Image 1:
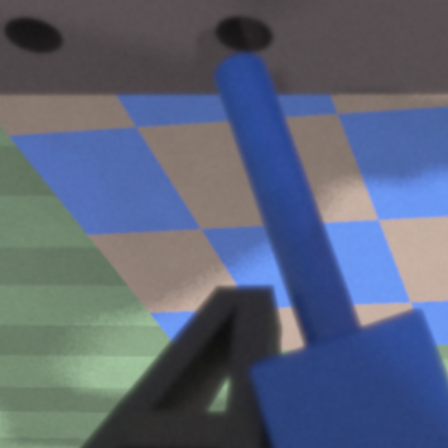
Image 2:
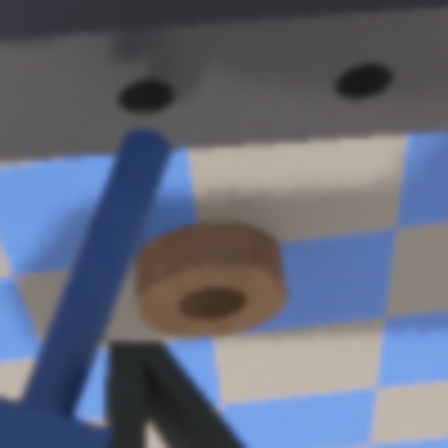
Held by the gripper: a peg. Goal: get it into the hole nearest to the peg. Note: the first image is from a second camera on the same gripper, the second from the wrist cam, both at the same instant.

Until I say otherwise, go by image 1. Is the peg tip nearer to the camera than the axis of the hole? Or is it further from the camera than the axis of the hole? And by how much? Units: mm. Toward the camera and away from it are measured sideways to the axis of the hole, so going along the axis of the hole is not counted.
0.7 mm nearer
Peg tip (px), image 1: [237, 64]
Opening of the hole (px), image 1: [244, 34]
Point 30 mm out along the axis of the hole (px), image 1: [199, 356]
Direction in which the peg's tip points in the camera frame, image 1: [-0.33, -0.82, 0.47]
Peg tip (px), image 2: [150, 138]
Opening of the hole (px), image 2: [146, 97]
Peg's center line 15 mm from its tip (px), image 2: [94, 284]
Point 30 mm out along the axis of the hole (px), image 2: [180, 422]
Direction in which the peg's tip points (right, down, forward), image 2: [0.33, -0.81, 0.48]
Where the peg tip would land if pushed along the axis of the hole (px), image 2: [146, 102]
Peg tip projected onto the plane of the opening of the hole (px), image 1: [242, 29]
